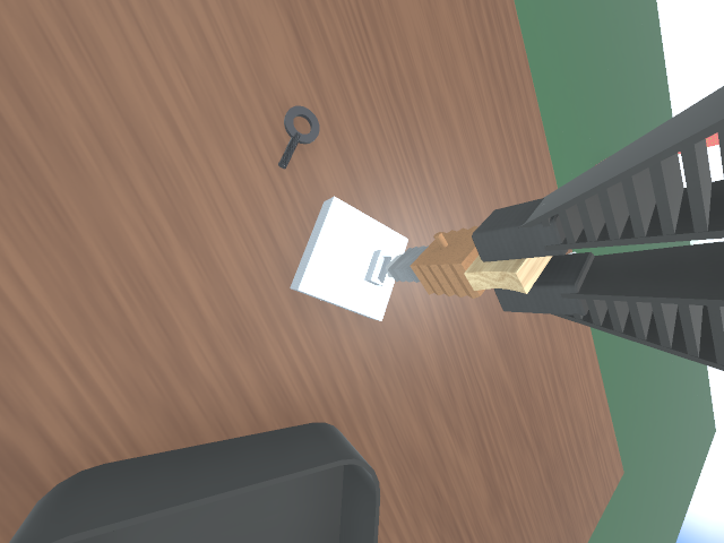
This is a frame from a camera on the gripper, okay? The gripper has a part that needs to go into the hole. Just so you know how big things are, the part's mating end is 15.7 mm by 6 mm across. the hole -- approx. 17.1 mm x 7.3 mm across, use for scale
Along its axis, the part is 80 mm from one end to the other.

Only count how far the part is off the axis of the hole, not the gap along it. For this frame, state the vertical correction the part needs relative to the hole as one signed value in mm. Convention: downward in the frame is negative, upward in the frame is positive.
-2 mm
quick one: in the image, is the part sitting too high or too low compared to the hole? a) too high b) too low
a
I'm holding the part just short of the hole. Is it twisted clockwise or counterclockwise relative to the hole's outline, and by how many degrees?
Clockwise, 28 degrees.
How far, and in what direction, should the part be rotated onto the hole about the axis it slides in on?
28 degrees counterclockwise
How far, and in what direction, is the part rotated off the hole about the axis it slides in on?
28 degrees clockwise
